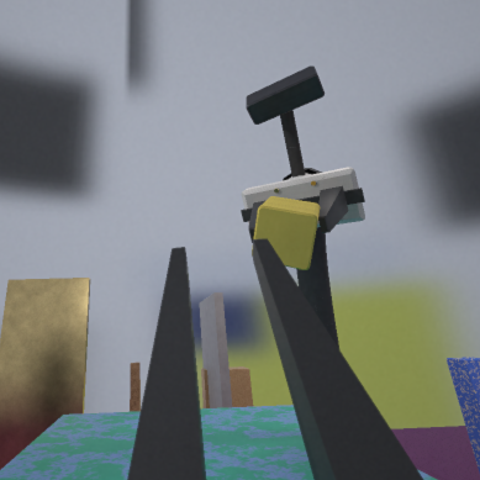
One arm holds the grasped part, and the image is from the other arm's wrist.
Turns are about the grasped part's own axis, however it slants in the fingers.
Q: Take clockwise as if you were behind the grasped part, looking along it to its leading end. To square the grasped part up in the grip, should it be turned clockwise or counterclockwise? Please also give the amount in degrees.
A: clockwise, 21°
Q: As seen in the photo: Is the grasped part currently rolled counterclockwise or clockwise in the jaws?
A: clockwise
